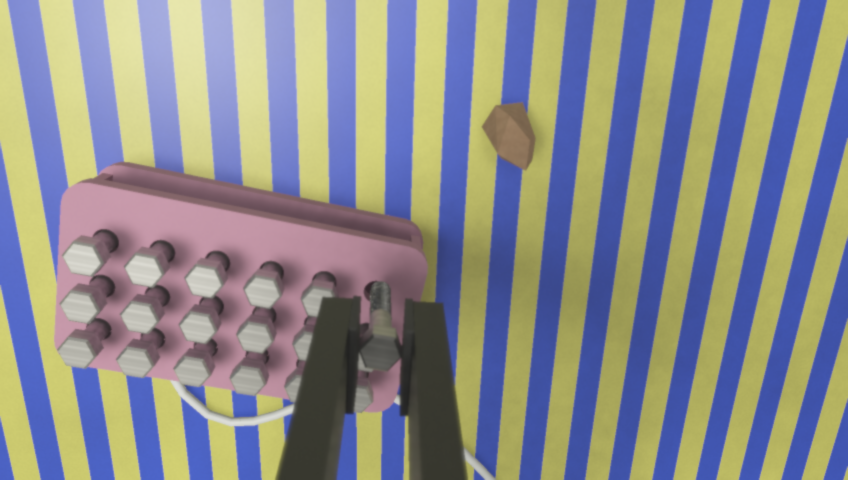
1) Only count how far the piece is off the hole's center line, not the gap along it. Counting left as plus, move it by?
1.4 mm
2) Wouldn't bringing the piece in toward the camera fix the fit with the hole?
No
